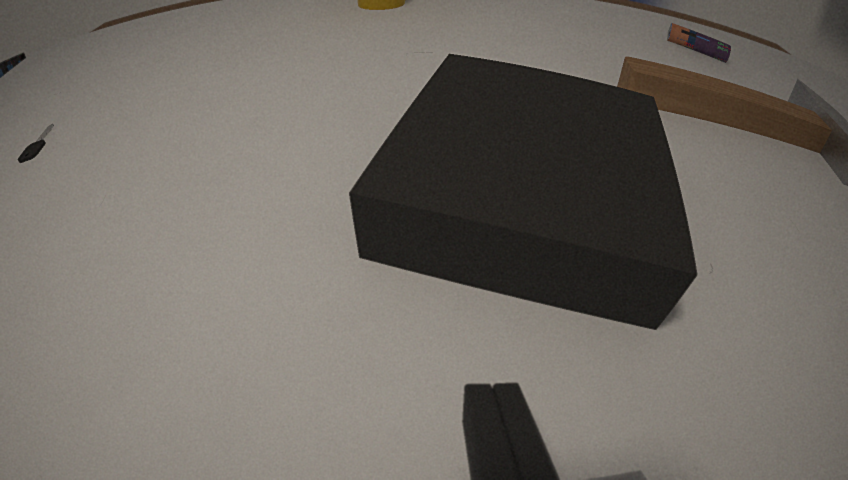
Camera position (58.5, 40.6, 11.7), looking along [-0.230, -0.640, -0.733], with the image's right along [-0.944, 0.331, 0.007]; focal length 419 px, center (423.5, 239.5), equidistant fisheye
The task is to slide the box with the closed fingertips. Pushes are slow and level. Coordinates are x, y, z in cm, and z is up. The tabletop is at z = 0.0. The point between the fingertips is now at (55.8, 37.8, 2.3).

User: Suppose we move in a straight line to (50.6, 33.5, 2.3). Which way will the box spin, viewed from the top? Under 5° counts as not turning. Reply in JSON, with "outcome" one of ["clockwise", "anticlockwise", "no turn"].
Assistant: {"outcome": "anticlockwise"}

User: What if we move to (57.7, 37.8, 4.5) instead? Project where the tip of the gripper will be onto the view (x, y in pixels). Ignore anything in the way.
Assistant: (411, 393)

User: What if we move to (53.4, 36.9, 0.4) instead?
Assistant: (542, 368)
